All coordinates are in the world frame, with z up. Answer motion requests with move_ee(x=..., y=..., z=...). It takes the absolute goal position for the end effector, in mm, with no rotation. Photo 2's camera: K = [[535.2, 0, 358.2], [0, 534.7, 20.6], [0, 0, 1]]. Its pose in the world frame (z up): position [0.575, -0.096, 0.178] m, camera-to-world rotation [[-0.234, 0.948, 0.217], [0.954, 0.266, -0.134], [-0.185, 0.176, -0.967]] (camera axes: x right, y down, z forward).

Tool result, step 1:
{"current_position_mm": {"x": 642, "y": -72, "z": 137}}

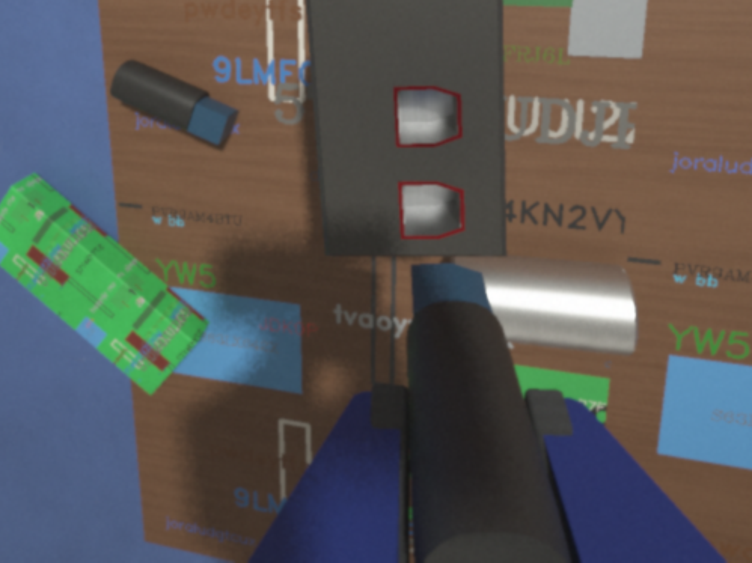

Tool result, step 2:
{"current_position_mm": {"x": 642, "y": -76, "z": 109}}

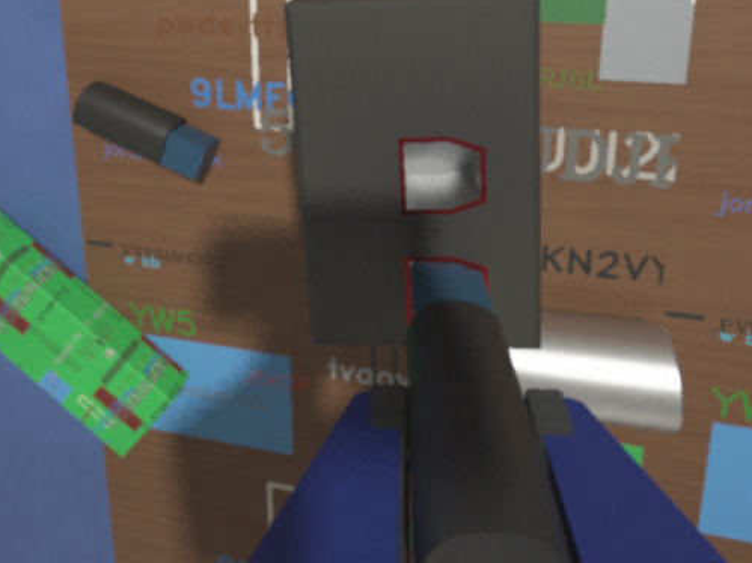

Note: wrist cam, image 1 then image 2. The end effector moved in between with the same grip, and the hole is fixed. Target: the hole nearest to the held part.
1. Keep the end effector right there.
move_ee(x=642, y=-76, z=109)
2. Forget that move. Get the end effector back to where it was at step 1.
move_ee(x=642, y=-72, z=137)
